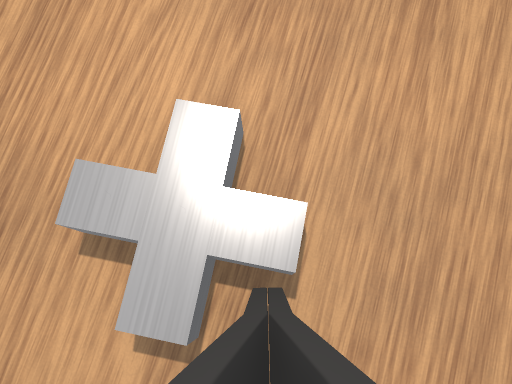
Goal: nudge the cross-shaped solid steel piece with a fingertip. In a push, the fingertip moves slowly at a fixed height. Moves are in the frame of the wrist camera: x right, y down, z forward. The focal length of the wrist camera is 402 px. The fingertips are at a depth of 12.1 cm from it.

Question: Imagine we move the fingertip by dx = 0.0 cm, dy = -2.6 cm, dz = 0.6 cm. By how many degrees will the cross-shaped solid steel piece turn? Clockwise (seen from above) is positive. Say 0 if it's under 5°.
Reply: -24

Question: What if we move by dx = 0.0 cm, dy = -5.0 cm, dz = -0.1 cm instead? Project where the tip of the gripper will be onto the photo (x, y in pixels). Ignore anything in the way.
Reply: [268, 157]

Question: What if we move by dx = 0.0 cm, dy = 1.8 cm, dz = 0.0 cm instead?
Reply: [268, 383]

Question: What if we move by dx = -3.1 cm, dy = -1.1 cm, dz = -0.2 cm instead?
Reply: [163, 289]

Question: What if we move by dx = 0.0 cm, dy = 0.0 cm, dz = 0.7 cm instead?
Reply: [267, 316]

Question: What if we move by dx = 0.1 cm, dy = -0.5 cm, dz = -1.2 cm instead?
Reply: [273, 318]
